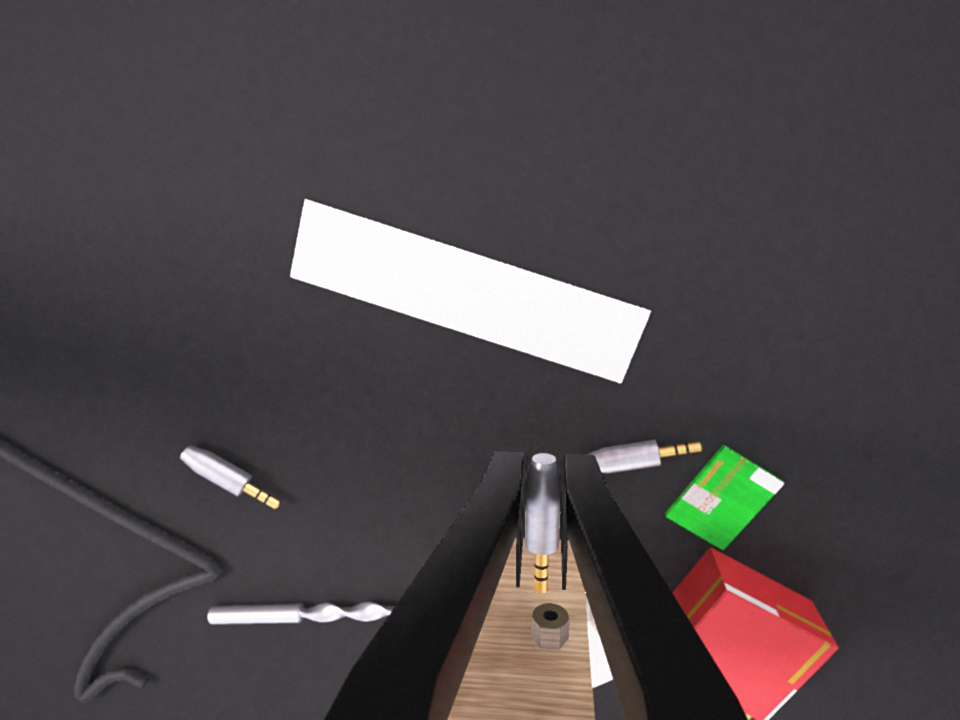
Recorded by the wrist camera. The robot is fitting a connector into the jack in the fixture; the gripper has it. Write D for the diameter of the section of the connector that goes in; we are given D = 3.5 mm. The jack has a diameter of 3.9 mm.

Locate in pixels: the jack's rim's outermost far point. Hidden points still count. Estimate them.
(550, 610)

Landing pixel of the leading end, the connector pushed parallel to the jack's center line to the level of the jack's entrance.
(540, 613)

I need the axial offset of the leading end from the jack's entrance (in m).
0.007

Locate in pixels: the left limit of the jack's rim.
(542, 615)

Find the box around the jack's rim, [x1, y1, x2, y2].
[542, 610, 558, 621]

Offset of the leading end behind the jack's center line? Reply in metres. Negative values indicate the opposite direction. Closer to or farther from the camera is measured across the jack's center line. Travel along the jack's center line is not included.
0.001

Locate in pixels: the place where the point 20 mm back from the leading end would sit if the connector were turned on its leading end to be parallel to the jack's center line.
(542, 523)

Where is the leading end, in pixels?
(540, 590)

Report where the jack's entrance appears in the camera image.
(550, 615)

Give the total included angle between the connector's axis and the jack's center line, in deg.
0
